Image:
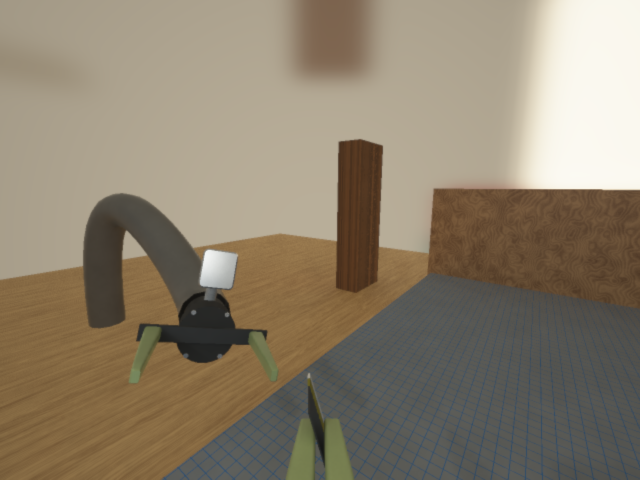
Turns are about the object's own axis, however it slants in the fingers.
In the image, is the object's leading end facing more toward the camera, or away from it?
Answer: away

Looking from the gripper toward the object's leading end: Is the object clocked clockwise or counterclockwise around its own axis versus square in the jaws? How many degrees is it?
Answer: 17° counterclockwise
